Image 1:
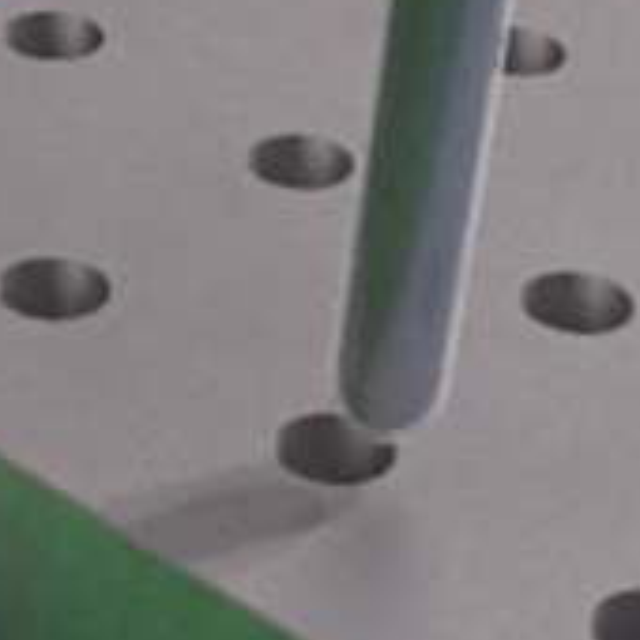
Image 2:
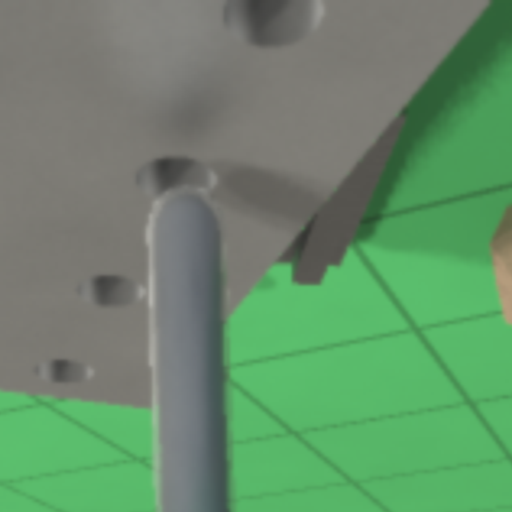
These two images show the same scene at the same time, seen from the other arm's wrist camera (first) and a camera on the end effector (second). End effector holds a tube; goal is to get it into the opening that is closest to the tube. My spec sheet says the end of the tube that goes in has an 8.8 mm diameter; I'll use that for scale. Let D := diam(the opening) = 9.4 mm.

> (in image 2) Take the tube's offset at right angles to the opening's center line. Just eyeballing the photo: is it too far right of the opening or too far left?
It's too far right.
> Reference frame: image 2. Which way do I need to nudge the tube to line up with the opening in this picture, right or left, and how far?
Left, 1 mm
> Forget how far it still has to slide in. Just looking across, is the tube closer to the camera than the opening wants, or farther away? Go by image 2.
closer
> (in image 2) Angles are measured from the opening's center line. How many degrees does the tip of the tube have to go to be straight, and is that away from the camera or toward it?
3.1°, toward the camera
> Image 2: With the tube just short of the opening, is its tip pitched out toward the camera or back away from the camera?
Back away from the camera
